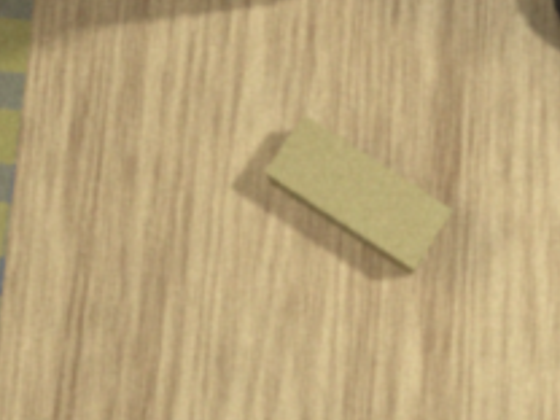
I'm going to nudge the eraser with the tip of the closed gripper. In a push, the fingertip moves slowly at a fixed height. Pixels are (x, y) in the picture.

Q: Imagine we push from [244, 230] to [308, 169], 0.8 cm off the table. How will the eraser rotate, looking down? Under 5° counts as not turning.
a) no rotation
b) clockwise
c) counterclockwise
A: b
